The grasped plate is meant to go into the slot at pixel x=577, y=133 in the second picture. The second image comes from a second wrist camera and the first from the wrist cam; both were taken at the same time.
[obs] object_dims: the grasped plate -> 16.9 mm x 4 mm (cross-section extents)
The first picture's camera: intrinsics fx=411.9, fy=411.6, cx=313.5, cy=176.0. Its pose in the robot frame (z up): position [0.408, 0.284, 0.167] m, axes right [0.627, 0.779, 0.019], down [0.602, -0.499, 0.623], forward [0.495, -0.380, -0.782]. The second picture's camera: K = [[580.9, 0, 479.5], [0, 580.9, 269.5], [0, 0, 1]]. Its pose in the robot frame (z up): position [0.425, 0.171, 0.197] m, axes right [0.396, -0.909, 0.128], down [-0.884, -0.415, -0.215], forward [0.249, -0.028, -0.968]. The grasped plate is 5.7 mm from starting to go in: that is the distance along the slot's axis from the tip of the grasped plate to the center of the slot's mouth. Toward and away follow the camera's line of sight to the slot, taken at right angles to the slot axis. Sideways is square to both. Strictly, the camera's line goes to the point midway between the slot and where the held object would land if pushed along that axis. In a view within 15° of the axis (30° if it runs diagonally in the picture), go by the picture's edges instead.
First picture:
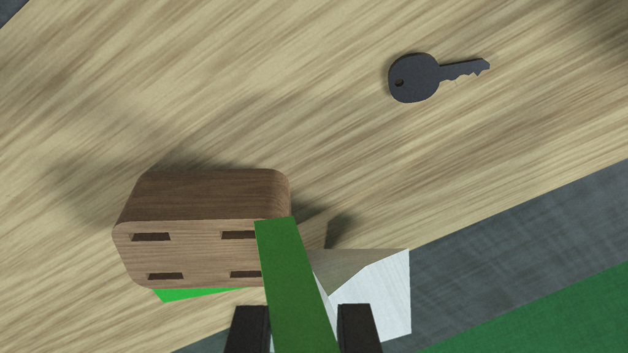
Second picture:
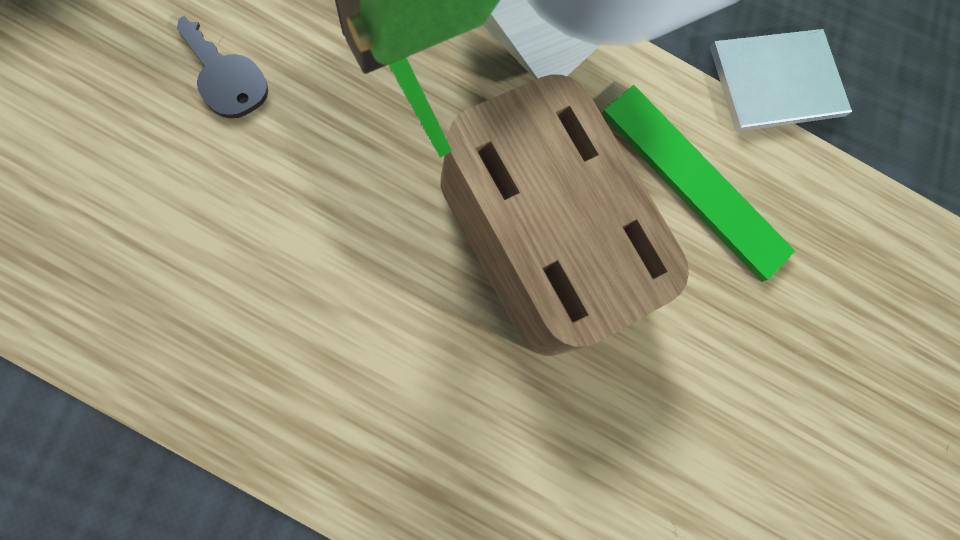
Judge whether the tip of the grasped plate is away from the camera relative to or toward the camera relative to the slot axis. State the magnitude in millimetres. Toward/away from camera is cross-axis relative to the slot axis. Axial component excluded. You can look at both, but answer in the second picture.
20.4 mm toward
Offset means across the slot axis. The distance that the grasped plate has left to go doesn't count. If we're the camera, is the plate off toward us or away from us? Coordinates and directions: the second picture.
toward us
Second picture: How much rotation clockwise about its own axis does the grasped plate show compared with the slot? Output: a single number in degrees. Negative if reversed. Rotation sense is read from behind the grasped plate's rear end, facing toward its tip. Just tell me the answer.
+1
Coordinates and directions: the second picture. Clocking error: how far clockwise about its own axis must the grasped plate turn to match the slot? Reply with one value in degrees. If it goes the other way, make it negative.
-1
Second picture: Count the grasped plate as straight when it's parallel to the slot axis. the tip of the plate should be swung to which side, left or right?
left
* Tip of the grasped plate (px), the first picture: (273, 222)
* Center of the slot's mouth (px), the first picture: (247, 274)
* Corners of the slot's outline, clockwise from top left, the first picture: (228, 271), (265, 270), (266, 277), (229, 278)
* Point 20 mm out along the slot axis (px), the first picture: (242, 309)
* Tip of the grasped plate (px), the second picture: (433, 132)
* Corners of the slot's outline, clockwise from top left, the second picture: (555, 112), (569, 105), (599, 155), (584, 162)
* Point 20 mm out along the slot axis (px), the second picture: (598, 101)
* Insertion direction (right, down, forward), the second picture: [-0.13, 0.22, 0.97]
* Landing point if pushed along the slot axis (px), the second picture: (432, 140)
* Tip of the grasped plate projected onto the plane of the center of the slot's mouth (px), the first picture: (274, 212)
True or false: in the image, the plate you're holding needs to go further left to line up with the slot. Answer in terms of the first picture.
True
